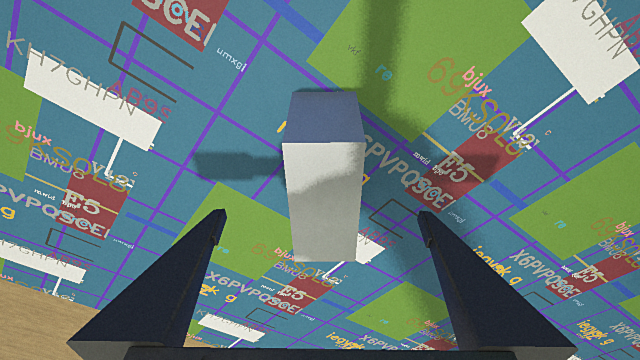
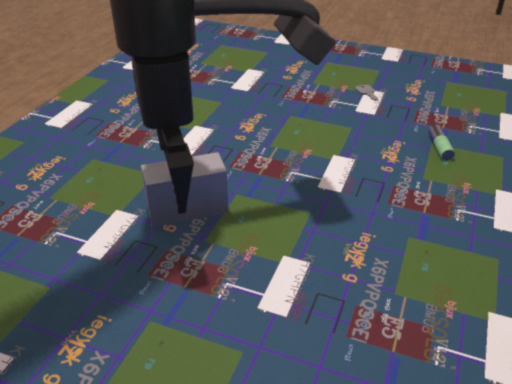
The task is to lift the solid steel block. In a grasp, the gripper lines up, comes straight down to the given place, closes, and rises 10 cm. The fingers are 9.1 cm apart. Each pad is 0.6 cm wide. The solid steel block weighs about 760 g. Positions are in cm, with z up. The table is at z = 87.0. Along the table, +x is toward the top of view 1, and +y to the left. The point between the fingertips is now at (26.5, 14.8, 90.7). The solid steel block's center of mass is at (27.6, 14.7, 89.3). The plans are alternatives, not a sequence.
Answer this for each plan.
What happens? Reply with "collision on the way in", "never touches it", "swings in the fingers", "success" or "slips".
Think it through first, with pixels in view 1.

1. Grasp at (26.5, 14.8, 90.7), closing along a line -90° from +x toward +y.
Open fingertips: (226, 212) and (417, 214)
Their height above the table: 3.7 cm
Way in: clear.
The fingers overlap it by 0.9 cm from their tips.
Width at the pads: 2.9 cm
Once gripped, the pads press on it head-on.
Weight: about 760 g
Center of mass: (324, 178), 1.0 cm horizontally from the middle of where it's gripped
The pads can hold that.
Answer: success

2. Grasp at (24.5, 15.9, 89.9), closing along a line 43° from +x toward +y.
Open fingertips: (232, 181) and (354, 268)
Their height above the table: 2.9 cm
Way in: clear.
The fingers overlap it by 1.7 cm from their tips.
They meet a corner or a slope.
That's too steep for friction to hold.
Answer: slips

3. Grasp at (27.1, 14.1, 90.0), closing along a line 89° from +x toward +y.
Open fingertips: (241, 194) and (430, 197)
Their height above the table: 3.0 cm
Way in: clear.
The fingers overlap it by 1.6 cm from their tips.
Width at the pads: 3.0 cm
Once gripped, the pads press on it head-on.
Weight: about 760 g
Center of mass: (324, 178), 0.5 cm horizontally from the middle of where it's gripped
The pads can hold that.
Answer: success

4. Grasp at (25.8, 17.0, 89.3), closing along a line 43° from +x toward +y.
Open fingertips: (207, 151) and (337, 247)
Their height above the table: 2.3 cm
Way in: clear.
The fingers overlap it by 2.3 cm from their tips.
They meet a corner or a slope.
That's too steep for friction to hold.
Answer: slips

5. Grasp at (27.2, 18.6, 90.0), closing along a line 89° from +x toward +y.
Open fingertips: (148, 191) and (337, 194)
Their height above the table: 3.0 cm
Way in: a finger hits the solid steel block at (342, 212).
Answer: collision on the way in

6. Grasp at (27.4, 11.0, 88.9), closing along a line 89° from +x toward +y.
Open fingertips: (307, 174) and (488, 177)
Their height above the table: 1.9 cm
Way in: a finger hits the solid steel block at (301, 217).
Answer: collision on the way in
